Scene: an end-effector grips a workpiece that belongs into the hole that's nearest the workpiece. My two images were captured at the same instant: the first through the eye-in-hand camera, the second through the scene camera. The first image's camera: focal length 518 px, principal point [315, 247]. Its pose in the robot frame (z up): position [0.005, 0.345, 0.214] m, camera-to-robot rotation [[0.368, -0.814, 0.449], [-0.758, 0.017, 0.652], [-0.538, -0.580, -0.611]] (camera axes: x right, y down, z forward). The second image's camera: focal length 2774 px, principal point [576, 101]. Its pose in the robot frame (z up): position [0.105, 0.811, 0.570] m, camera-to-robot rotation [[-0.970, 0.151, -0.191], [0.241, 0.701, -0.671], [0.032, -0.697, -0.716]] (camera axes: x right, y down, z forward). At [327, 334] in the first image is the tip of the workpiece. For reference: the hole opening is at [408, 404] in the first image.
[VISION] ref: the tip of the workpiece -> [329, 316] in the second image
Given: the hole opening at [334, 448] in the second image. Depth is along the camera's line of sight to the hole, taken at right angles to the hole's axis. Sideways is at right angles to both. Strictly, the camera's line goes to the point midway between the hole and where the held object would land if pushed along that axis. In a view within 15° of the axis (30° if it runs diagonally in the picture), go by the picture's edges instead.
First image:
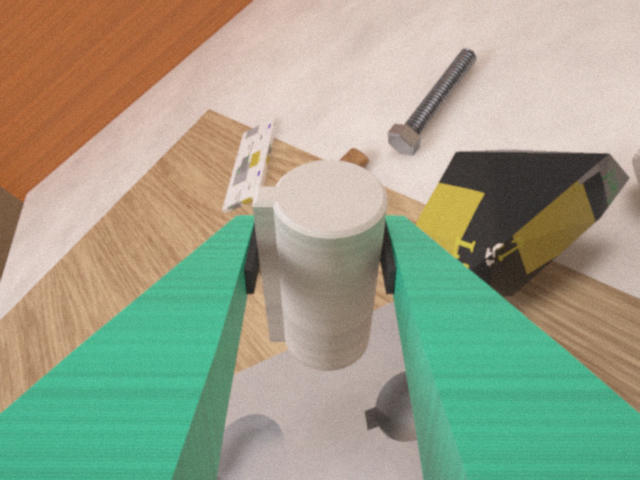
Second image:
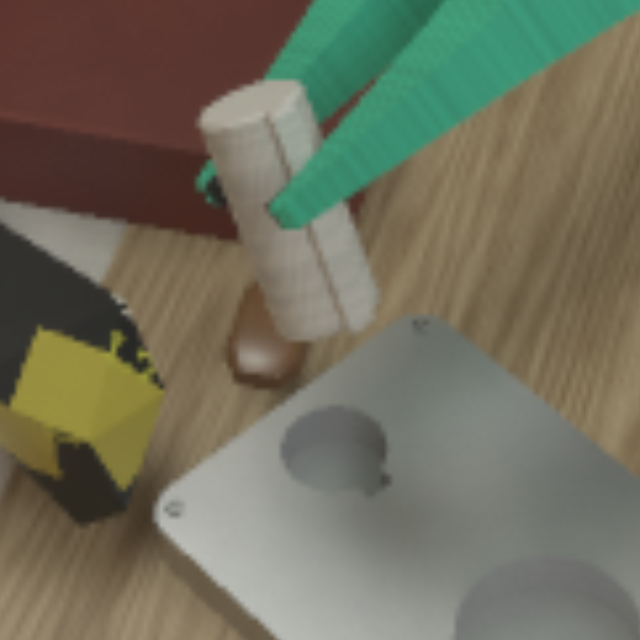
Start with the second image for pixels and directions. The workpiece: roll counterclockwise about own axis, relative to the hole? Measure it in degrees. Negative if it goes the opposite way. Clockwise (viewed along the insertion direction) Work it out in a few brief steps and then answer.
Across its tip, its midline runs from [289, 339] to [369, 294]
Matched to the hole, that would run from [292, 340] to [366, 293]
So it's rolled about 6° clockwise
So: -6

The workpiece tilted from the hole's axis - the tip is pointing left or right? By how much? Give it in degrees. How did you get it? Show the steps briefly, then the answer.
Tip at [329, 316]
50 mm back along its center line: [250, 104]
If it were straight, that would be at [321, 155]
The difference has a component of 70.2 px left
At about 4.94 px/mm, that's 70.2 / 4.94 = 14.2 mm
Its tail end leans asin(14.2 / 50) = 16° that way, so its tip points right
So: Right, 16°

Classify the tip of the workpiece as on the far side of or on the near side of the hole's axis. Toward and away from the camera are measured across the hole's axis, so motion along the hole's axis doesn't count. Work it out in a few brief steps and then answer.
The second image: tip at [329, 316], hole at [334, 448]
The first image: tip at [327, 334], hole at [408, 404]
Let g be the gap along the axis, d the offset away from the second image's camera, and s the offset to the right in the second image
s ≈ 0.4 mm
In the second image it looks 27.7 mm out along the axis: 0.6 g + 0.8 d = 27.7
In the first image it looks 27.4 mm out along the axis: 0.55 g - 0.79 d - 0.27 s = 27.4
Solving: g = 48.0 mm, d = -1.4 mm
So: Near side

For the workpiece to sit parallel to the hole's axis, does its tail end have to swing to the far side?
No
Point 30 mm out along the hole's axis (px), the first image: [363, 363]
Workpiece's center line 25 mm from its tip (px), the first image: [328, 275]
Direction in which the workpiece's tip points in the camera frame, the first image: [0.01, 0.67, 0.74]
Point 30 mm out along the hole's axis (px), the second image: [330, 364]
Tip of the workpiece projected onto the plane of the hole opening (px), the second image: [336, 453]
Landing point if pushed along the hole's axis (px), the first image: [403, 404]
